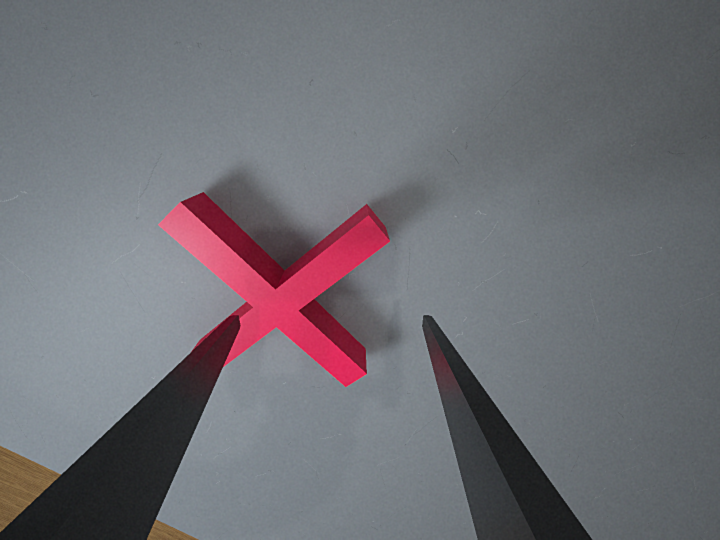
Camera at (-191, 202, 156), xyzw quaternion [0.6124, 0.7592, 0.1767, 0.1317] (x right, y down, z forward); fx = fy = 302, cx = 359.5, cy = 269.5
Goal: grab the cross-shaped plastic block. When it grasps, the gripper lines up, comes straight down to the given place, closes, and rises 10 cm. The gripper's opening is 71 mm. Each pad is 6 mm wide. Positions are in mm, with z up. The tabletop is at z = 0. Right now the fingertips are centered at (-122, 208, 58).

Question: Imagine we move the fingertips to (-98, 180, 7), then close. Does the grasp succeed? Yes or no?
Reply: Yes

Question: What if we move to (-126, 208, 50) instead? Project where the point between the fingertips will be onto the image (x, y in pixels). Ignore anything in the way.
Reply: (335, 299)

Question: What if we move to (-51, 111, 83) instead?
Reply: (41, 465)

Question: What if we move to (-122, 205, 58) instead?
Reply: (324, 319)
